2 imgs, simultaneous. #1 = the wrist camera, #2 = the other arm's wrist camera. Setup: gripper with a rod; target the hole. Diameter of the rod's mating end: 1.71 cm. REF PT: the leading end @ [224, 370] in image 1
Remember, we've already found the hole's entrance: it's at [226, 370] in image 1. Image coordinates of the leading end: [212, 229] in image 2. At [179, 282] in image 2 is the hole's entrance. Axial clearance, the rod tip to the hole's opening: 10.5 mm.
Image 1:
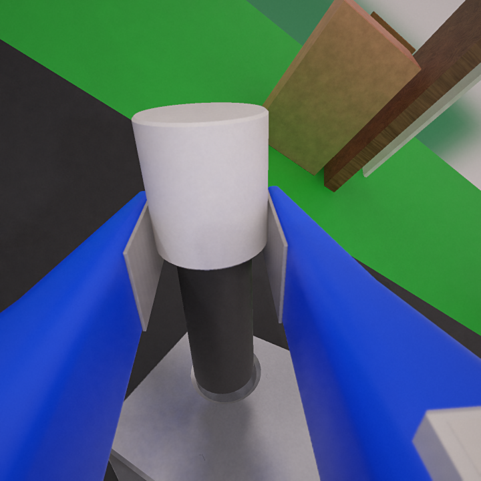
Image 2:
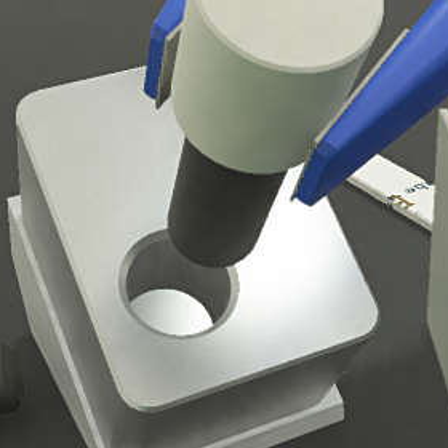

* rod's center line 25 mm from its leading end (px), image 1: [218, 305]
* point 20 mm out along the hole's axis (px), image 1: [223, 326]
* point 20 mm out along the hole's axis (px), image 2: [192, 236]
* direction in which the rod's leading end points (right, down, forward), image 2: [-0.21, 0.37, 0.90]
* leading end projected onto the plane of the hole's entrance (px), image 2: [205, 253]
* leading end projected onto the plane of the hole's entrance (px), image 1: [225, 392]
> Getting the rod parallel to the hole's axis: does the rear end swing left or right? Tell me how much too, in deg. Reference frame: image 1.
right, 1°
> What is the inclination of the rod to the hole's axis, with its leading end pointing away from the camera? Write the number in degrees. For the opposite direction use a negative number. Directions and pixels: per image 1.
-1
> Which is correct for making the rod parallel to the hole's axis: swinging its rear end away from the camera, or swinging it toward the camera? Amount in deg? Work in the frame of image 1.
toward, 1°
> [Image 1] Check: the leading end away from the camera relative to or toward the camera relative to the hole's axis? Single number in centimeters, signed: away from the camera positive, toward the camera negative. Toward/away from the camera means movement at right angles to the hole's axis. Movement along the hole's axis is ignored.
-0.79
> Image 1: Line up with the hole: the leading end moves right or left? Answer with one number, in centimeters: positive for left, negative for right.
-0.05
